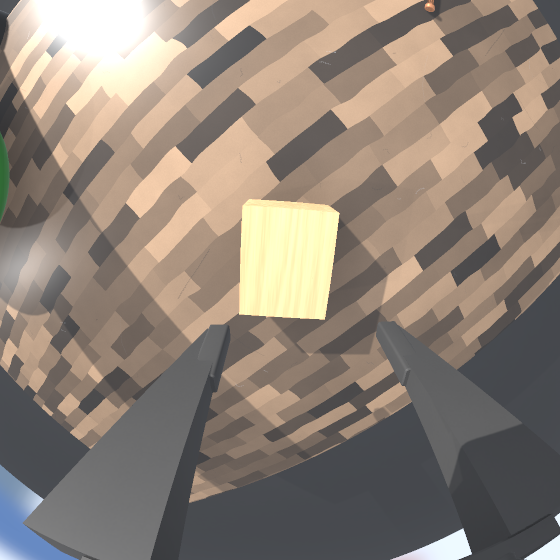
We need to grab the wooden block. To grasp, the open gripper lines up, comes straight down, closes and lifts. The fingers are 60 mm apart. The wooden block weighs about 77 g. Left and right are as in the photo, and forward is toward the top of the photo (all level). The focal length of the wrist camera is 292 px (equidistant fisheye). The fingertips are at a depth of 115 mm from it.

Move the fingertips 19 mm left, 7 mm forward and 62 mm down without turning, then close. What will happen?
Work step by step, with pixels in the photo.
Open fingertips: (213, 266) and (314, 265)
Their height above the table: 30 mm
Way in: a finger hits the wooden block at (329, 263).
Answer: A finger hits the wooden block on the way in.
